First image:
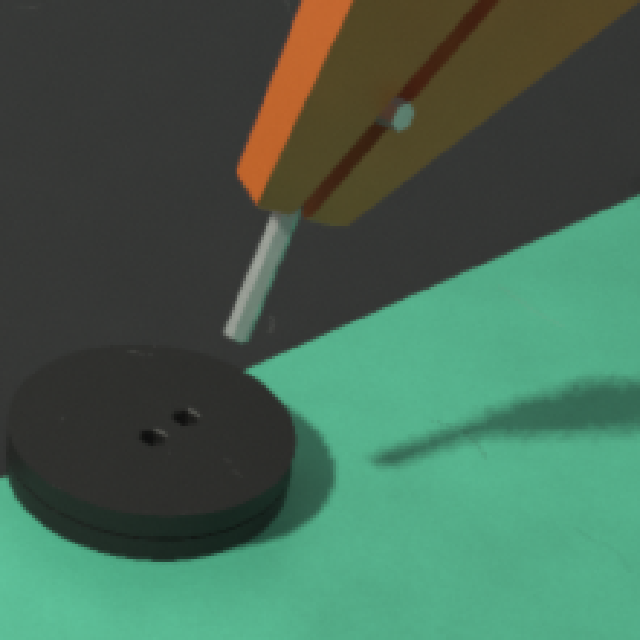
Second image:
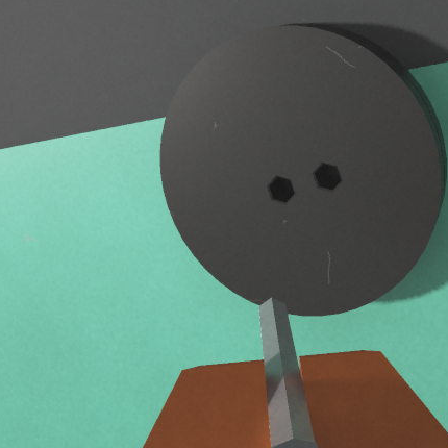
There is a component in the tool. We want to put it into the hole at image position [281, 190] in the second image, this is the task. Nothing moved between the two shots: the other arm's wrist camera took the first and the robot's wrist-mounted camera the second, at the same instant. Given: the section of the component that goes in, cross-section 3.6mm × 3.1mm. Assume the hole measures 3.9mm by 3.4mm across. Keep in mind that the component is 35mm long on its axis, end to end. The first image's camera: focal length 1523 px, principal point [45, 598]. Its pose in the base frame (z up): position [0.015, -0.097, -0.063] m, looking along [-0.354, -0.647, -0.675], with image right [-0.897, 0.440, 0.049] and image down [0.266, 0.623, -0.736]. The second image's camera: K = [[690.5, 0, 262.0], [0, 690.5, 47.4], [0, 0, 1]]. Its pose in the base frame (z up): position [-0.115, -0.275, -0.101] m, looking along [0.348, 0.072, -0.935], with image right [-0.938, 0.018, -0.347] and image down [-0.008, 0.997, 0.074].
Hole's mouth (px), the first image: [152, 436]
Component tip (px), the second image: [272, 312]
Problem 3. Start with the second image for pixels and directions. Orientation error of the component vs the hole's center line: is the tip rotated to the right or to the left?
Left
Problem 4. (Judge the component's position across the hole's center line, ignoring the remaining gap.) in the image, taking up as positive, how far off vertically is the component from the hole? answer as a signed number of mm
-8.2 mm
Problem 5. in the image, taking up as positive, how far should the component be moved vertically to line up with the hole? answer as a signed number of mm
+8.2 mm
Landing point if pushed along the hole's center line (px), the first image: [216, 460]
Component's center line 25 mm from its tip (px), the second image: [288, 416]
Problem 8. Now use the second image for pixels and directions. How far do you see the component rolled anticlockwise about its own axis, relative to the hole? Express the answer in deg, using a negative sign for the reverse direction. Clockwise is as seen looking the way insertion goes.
-15
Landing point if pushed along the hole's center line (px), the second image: [320, 250]
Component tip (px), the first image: [235, 338]
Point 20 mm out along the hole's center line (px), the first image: [166, 317]
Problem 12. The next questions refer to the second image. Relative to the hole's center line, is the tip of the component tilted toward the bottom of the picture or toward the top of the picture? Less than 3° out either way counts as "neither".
Down
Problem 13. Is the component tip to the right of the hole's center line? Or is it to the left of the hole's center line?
Right
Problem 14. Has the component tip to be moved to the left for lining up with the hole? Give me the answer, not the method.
Yes
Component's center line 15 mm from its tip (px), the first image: [279, 231]
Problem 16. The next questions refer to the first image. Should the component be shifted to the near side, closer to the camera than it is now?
No
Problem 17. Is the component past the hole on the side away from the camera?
No
